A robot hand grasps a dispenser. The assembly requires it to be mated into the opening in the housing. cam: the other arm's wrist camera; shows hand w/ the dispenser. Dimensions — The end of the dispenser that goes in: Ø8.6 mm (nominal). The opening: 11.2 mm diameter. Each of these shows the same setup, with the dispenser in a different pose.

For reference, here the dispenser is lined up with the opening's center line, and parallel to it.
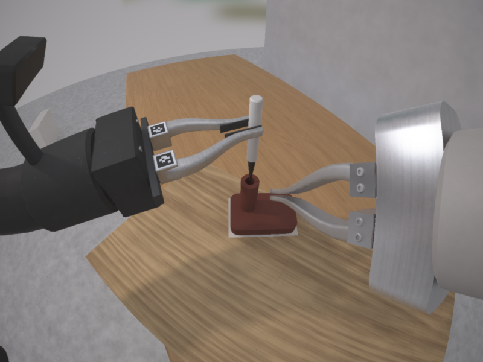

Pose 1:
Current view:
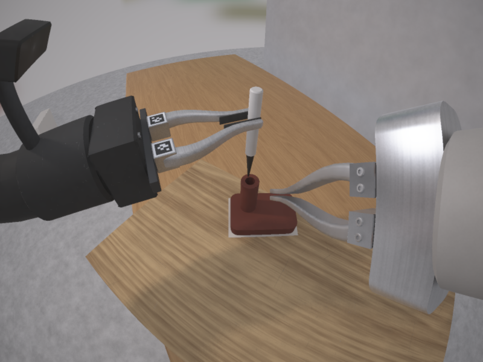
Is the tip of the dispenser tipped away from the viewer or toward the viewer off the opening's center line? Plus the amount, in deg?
toward, 2°
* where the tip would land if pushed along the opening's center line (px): [248, 179]
